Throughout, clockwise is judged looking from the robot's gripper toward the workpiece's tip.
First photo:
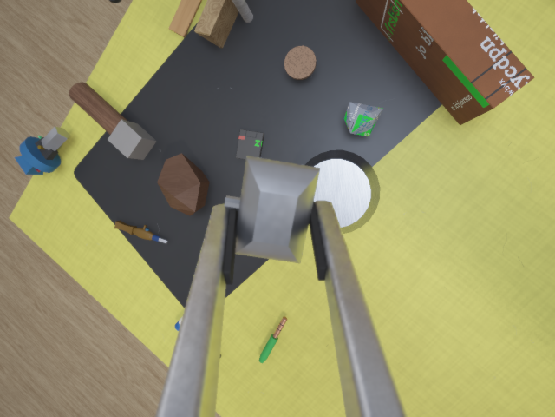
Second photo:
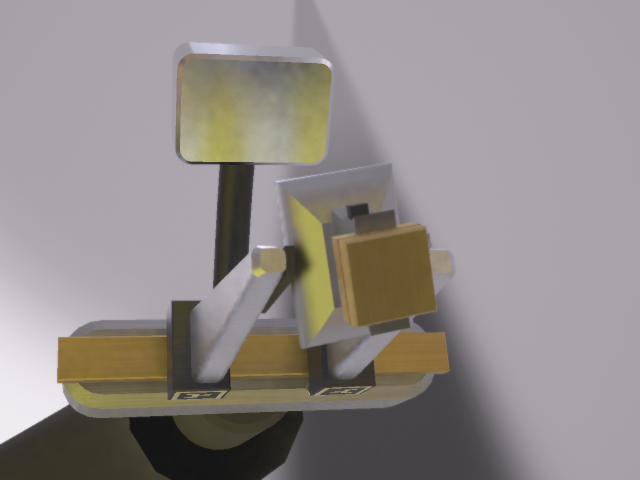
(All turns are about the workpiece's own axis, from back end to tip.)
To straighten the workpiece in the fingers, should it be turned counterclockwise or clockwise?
counterclockwise

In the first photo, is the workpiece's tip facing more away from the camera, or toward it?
away

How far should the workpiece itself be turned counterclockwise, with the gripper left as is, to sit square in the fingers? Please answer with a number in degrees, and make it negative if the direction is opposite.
+11
